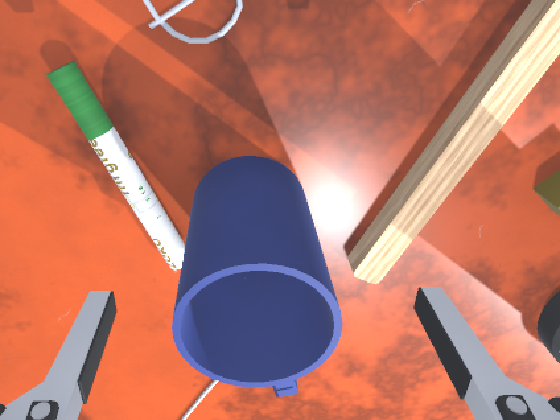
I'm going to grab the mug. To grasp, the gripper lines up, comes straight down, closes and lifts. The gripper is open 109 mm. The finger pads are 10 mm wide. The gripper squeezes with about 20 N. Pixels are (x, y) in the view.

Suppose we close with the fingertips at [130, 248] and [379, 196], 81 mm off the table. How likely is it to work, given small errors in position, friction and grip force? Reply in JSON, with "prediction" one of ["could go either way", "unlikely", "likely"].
{"prediction": "unlikely"}
